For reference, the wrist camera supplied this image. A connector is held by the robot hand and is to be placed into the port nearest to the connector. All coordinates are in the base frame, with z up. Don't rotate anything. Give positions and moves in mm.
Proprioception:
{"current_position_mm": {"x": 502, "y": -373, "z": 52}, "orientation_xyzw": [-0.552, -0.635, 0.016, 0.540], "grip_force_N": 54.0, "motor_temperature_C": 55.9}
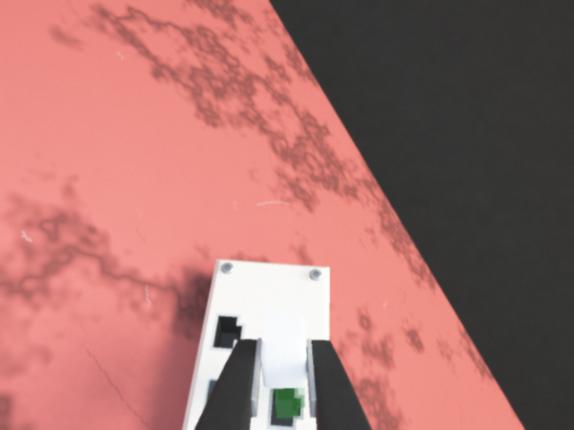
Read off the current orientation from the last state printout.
[-0.552, -0.635, 0.016, 0.540]
